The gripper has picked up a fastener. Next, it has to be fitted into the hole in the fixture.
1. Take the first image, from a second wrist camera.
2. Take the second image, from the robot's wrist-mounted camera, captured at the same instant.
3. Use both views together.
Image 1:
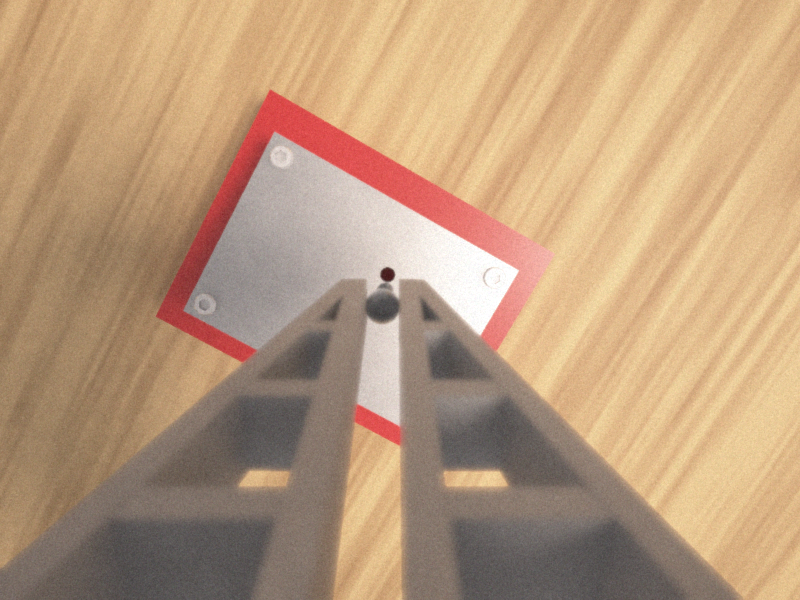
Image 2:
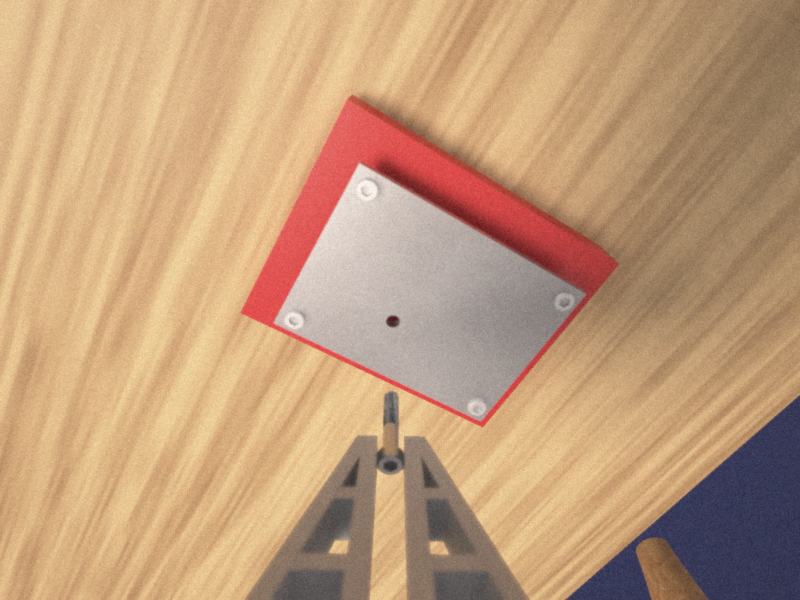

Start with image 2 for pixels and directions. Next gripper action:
It's lined up and straight, so push it straight in.
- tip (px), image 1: (385, 291)
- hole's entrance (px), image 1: (387, 274)
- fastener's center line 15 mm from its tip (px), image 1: (383, 300)
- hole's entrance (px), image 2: (393, 321)
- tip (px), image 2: (391, 396)
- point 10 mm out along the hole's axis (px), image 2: (392, 336)
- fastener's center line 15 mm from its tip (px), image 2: (390, 435)
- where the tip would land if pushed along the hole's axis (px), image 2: (392, 321)
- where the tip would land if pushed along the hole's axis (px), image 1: (388, 274)
